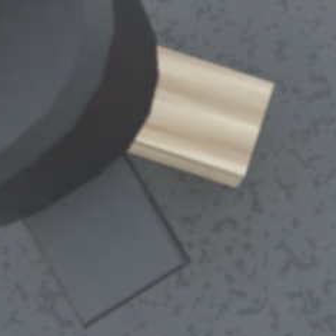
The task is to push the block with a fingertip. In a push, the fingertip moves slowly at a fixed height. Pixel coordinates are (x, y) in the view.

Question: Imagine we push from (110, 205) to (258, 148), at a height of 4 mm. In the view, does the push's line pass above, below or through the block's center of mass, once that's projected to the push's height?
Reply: Below it

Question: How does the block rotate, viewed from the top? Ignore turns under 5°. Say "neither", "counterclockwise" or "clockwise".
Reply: counterclockwise
